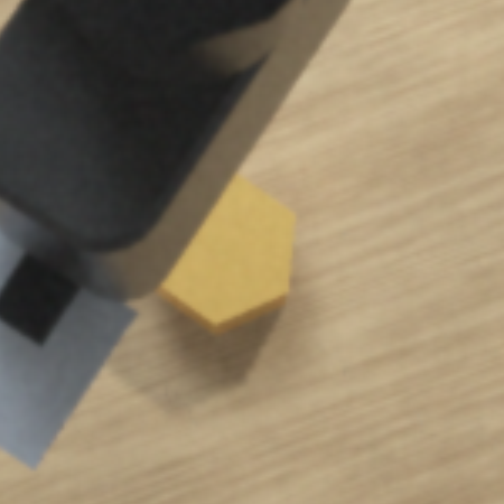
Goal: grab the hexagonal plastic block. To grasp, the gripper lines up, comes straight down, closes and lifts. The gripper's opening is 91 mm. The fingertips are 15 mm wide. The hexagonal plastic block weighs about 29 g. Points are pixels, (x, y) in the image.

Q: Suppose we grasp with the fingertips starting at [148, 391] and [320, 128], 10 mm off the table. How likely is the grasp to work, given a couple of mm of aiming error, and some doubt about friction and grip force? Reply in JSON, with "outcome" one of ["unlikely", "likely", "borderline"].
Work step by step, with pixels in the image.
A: Way in: clear.
The fingers overlap it by 15 mm from their tips.
Width at the pads: 38 mm
Once gripped, the pads press on it head-on.
Weight: about 29 g
Center of mass: [223, 253], 4 mm horizontally from the middle of where it's gripped
The pads can hold that.
Answer: {"outcome": "likely"}
